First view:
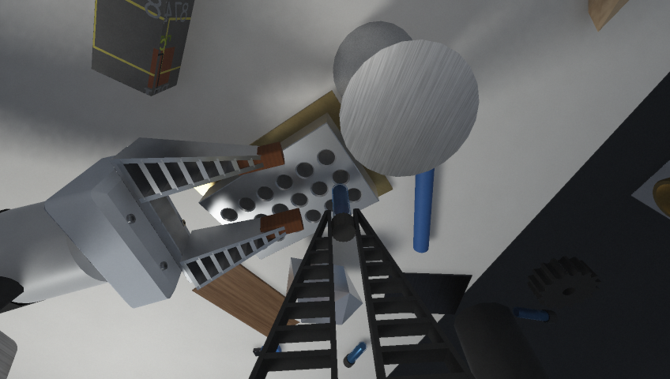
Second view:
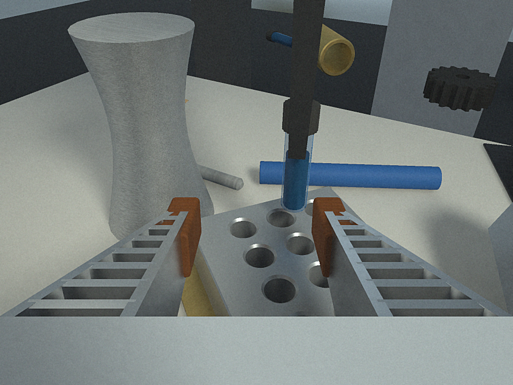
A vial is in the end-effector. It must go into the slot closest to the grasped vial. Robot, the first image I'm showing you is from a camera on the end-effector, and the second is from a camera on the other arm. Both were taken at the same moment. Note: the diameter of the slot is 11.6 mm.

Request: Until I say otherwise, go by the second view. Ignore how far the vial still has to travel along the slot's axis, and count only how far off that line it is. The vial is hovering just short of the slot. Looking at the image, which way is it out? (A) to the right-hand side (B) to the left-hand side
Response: A
